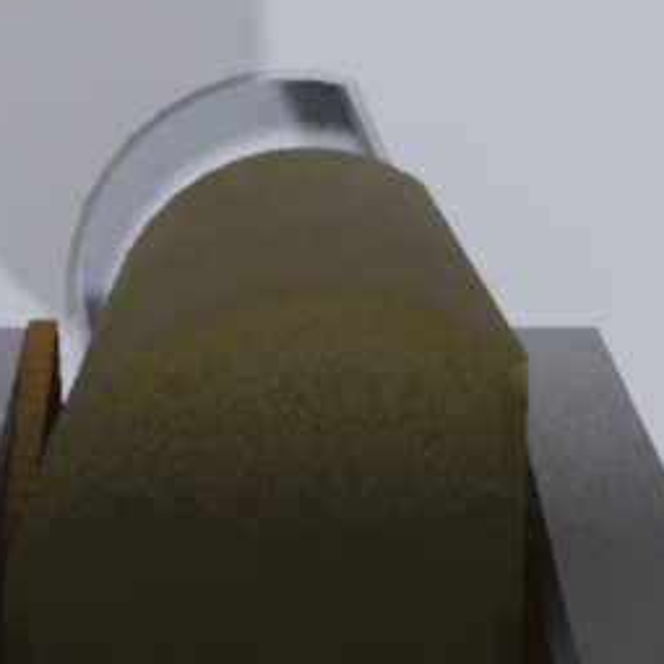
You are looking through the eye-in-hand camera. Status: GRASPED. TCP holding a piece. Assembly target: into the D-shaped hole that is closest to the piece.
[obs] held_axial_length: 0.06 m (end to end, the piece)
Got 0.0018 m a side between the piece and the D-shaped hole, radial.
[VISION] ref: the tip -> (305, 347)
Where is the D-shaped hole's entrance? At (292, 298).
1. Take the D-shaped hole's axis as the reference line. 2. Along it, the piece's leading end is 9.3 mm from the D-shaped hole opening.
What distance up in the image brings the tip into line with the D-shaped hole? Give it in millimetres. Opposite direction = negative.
1.8
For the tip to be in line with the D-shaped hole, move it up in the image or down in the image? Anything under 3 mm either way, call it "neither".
neither
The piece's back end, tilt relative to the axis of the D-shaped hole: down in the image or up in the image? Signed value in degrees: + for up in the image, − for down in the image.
-1
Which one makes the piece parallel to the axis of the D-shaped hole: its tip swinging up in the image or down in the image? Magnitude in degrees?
1 degree down
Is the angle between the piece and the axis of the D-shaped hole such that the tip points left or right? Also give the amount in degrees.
2 degrees right
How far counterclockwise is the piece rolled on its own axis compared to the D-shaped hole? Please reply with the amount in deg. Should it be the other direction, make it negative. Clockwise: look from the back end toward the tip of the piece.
-25
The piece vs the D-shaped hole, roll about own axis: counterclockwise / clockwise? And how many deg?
25 degrees clockwise
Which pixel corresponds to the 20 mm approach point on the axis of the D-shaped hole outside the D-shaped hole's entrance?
(310, 346)
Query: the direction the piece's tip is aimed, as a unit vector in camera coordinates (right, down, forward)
[0.00, -0.22, 0.98]
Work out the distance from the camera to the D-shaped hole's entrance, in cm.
15.7 cm
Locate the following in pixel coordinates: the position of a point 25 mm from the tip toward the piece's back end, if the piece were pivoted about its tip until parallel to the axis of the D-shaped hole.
(332, 423)
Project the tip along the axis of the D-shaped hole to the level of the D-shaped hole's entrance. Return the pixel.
(298, 324)
